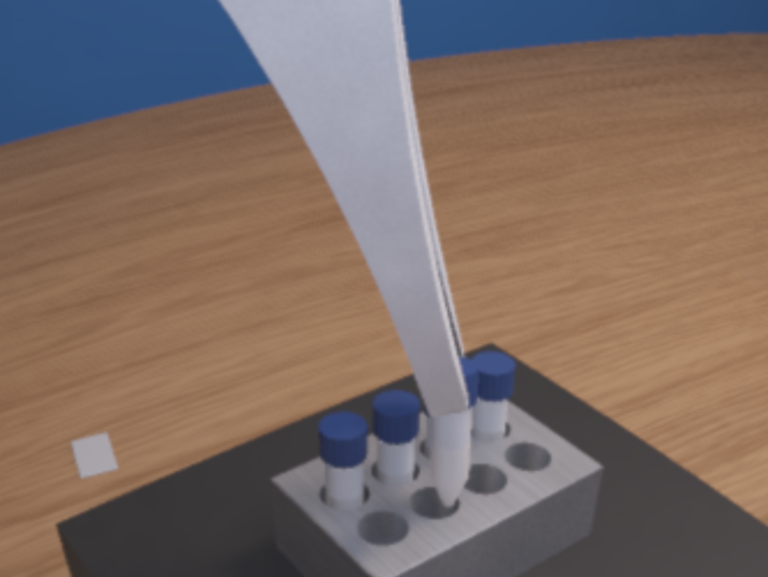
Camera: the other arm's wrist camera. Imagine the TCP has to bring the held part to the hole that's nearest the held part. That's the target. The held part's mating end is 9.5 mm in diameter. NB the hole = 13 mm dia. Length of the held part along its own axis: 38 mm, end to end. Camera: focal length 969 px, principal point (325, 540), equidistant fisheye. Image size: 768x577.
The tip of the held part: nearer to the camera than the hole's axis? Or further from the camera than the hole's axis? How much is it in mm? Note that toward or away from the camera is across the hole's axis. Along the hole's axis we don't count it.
Nearer, 0.7 mm
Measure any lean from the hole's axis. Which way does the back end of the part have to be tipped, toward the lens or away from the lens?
Toward the lens
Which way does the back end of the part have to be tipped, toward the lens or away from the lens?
Toward the lens
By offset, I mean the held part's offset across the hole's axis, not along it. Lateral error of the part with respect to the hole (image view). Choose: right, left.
Right
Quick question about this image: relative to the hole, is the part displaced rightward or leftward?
It's displaced rightward.
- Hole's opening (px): (434, 502)
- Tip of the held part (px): (448, 504)
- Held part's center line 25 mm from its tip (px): (451, 415)
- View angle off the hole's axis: 50 degrees
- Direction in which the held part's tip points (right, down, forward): [0.03, 0.83, 0.56]
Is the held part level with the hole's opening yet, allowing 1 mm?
Yes
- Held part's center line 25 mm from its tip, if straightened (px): (452, 423)
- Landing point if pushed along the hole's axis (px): (447, 505)
